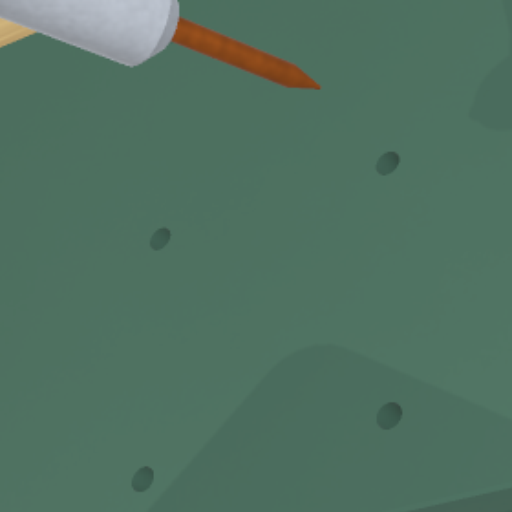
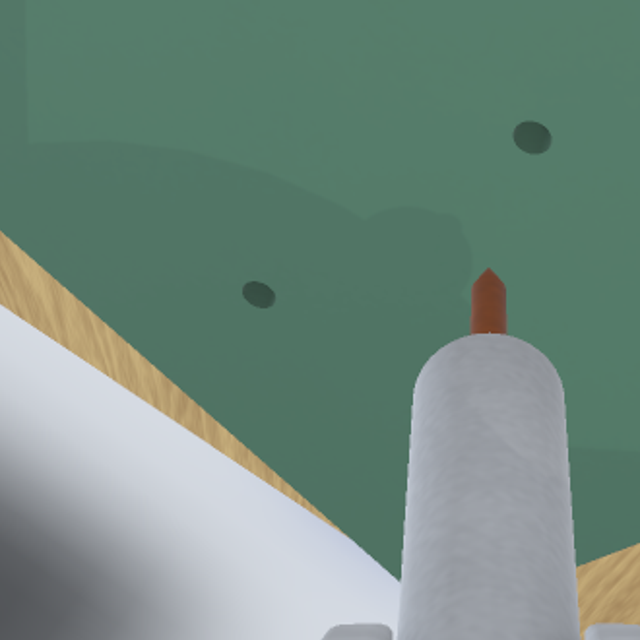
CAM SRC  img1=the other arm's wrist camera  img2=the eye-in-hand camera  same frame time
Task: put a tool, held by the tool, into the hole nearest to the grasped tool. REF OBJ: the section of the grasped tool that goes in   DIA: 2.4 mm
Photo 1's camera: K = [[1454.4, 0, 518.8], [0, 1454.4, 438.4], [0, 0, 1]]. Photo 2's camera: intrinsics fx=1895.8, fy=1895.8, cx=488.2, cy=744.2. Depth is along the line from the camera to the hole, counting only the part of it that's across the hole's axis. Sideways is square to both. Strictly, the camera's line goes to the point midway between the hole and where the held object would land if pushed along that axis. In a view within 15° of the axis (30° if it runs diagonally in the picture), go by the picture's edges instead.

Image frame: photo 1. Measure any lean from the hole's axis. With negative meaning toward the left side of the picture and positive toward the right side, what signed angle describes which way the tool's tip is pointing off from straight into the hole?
+21°
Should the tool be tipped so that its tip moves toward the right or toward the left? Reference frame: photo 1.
Its tip should move toward the left.
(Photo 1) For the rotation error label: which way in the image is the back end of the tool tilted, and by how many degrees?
Left, 21°
